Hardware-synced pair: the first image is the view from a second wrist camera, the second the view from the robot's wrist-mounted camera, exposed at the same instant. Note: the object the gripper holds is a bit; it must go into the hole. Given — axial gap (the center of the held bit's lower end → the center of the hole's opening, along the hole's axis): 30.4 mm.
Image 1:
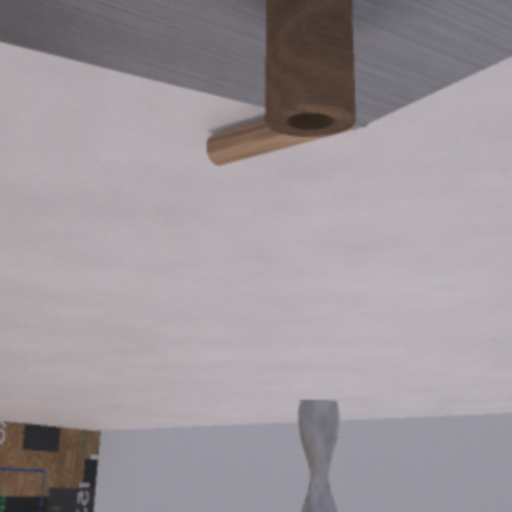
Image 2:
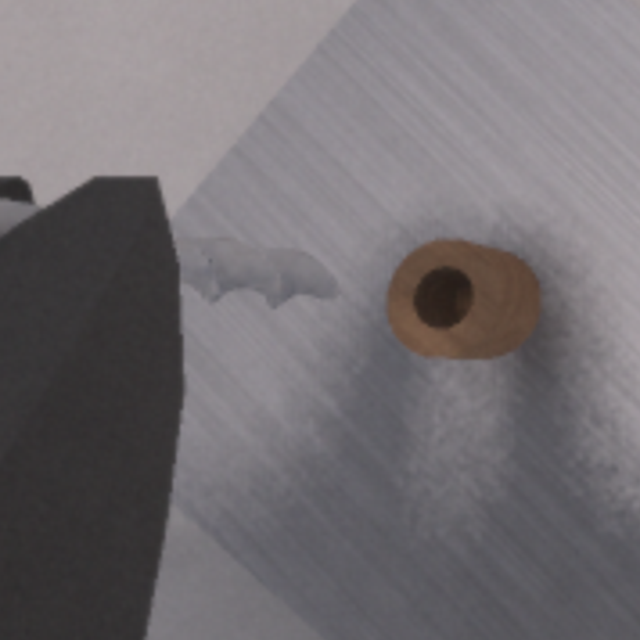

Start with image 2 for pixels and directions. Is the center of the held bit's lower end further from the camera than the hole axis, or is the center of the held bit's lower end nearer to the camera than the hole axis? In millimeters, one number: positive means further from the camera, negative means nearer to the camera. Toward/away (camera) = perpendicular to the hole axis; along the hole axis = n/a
0.6
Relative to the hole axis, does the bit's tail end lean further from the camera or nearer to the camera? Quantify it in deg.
0°
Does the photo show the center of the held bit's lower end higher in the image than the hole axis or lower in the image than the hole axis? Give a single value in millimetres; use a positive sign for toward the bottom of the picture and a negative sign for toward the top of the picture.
0.2
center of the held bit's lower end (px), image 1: [318, 400]
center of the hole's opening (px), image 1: [310, 121]
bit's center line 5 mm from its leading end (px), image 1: [319, 454]
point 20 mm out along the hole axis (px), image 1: [311, 296]
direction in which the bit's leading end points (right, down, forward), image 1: [-0.01, -0.89, 0.46]
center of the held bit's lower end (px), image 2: [315, 282]
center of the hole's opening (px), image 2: [443, 297]
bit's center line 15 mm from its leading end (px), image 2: [231, 272]
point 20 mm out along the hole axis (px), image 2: [370, 287]
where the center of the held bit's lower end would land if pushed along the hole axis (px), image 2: [437, 299]
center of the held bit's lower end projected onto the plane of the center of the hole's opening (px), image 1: [315, 121]
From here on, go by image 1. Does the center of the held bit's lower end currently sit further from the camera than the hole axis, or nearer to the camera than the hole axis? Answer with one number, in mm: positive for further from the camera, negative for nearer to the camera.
-0.1
